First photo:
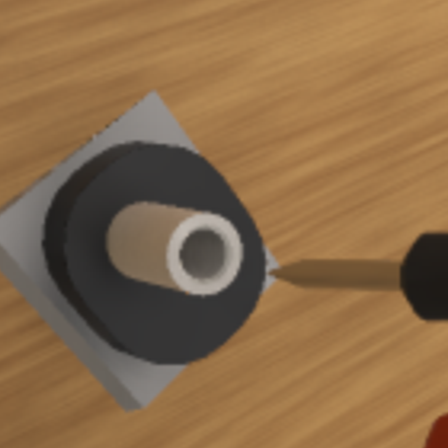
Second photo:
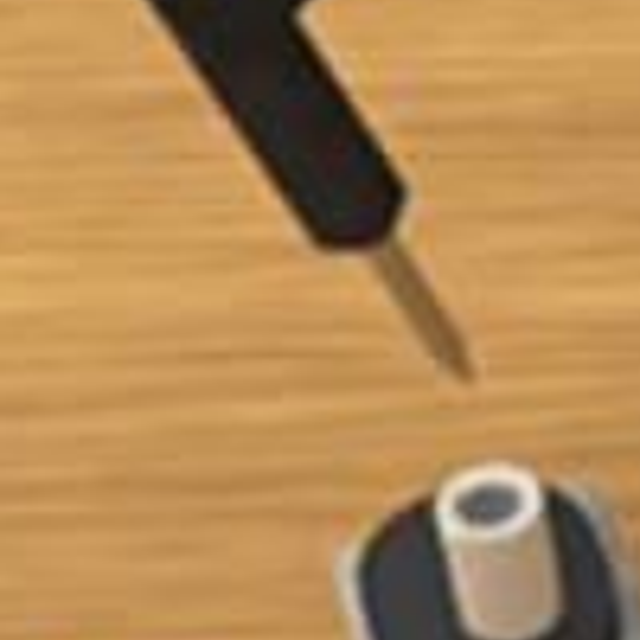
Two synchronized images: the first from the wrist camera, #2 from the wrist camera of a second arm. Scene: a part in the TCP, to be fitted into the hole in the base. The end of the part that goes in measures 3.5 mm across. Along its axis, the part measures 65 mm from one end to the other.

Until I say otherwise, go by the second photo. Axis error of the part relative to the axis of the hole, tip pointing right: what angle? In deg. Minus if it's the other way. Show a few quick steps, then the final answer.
Tip at x=473, y=386
30 mm back along its center line: x=314, y=146
If it were straight, that would be at x=417, y=129
The difference has a component of 105.1 px left
At about 11.64 px/mm, that's 105.1 / 11.64 = 9.0 mm
Its tail end leans asin(9.0 / 30) = 17° that way, so its tip points right
So: +17
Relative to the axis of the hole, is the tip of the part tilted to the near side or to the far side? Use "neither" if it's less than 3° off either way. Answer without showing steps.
Near side
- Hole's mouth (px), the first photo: x=205, y=254
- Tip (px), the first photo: x=268, y=273
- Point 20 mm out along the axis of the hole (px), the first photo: x=298, y=275
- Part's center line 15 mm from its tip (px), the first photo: x=376, y=275
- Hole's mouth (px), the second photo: x=488, y=501
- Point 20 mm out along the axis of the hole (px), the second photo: x=455, y=349
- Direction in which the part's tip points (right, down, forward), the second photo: [0.42, 0.66, 0.62]
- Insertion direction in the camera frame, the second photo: [0.11, 0.70, 0.70]
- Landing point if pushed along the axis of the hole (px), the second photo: x=498, y=501
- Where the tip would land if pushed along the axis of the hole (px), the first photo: x=198, y=257
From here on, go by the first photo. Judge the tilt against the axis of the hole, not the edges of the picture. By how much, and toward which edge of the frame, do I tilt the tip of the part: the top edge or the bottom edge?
9° toward the top edge
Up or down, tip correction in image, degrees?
Up 9°
